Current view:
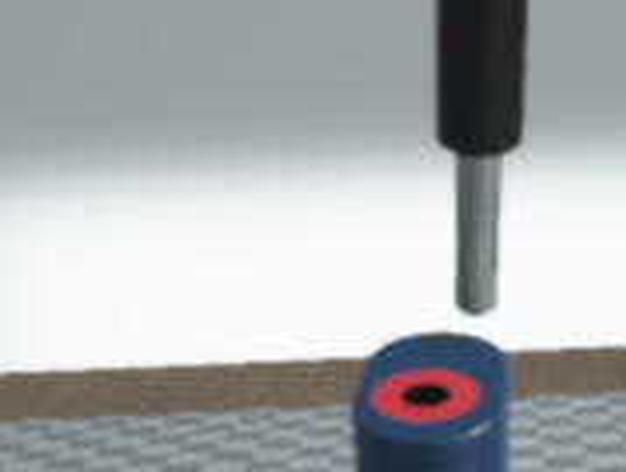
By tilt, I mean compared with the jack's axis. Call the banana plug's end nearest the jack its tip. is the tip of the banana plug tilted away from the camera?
yes
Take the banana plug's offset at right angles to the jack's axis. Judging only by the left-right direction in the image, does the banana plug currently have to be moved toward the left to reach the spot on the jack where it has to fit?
Yes
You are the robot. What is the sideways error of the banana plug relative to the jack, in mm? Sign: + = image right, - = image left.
+4.8 mm
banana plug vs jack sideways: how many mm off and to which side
4.8 mm, right
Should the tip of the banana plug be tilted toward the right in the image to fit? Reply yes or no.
yes
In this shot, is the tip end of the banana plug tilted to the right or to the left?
It's tilted to the left.
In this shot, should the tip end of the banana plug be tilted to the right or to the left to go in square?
It should be tilted to the right.
